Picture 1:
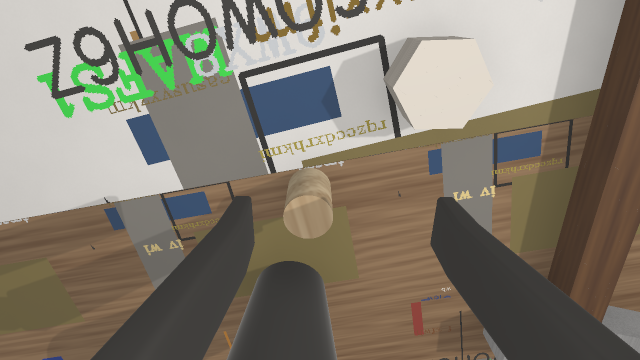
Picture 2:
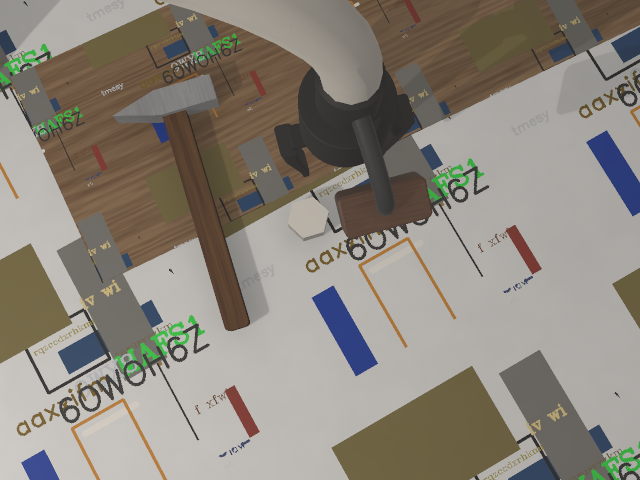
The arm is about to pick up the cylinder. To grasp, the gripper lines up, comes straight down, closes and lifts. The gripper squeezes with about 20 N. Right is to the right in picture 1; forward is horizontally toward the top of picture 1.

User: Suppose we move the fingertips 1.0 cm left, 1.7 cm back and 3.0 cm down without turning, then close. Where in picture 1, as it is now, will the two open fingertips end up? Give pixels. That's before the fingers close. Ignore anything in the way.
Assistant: [244, 220] and [386, 221]

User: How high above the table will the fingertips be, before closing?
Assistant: 3.4 cm

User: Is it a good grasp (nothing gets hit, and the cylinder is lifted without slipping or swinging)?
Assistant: No

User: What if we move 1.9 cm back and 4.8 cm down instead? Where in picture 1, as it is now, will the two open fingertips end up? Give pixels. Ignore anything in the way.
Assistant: [271, 204] and [400, 205]

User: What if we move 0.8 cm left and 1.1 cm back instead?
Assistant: [232, 248] and [406, 249]

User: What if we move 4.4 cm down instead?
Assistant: [268, 172] and [405, 173]

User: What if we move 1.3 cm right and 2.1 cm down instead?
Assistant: [293, 195] and [450, 196]
